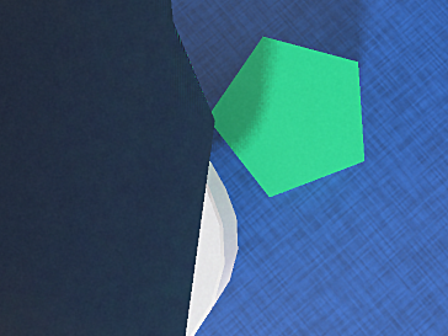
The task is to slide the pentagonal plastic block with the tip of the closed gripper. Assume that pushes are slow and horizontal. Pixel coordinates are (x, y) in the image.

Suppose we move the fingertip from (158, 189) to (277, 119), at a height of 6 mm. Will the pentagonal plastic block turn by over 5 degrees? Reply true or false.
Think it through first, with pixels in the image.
In the image, it goes mostly right.
The center of mass is at (292, 123). Projected to the push's height, it's at (292, 128).
The push's line passes above the center of mass.
Pushing right, above the center of mass, turns it clockwise.
Answer: true
